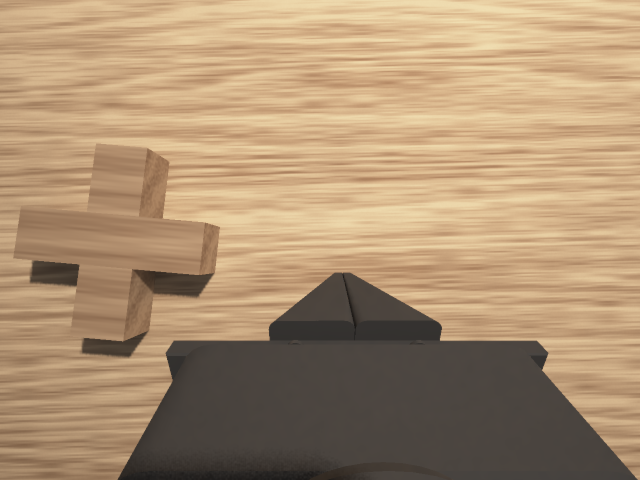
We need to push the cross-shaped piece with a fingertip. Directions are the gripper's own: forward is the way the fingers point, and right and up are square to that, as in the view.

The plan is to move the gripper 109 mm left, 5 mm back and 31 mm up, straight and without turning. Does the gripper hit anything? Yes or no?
No

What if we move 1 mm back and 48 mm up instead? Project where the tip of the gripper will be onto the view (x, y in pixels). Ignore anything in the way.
(345, 173)

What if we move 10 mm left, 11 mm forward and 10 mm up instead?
(321, 247)

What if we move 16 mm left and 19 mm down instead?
(309, 310)

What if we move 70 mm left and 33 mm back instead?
(158, 321)
